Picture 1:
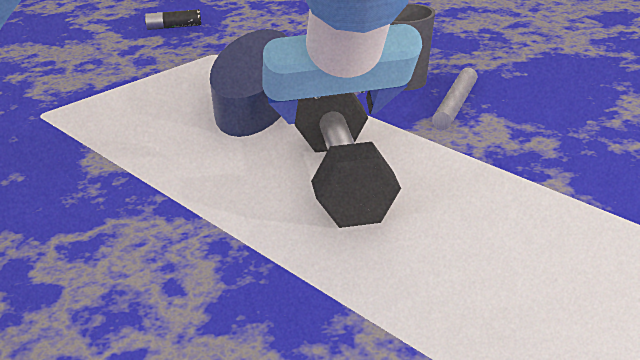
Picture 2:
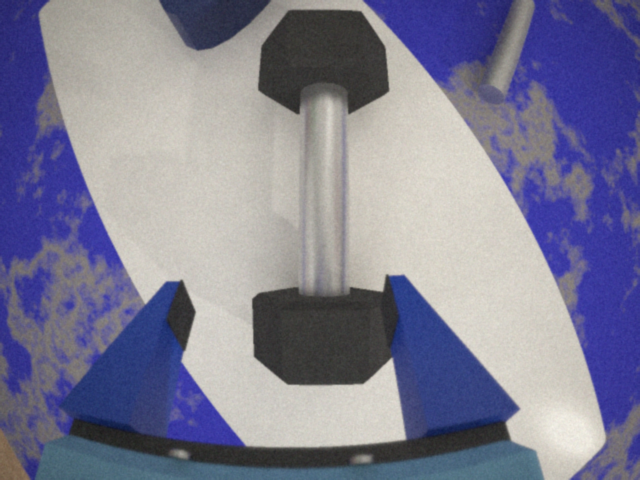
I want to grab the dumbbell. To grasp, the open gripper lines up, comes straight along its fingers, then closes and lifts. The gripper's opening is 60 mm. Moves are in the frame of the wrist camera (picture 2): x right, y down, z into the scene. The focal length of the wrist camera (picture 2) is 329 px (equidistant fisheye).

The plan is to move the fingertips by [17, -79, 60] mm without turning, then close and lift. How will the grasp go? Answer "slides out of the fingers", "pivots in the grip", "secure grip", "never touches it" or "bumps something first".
pivots in the grip

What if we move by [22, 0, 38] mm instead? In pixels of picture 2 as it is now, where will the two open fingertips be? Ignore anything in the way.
[275, 282] and [417, 276]
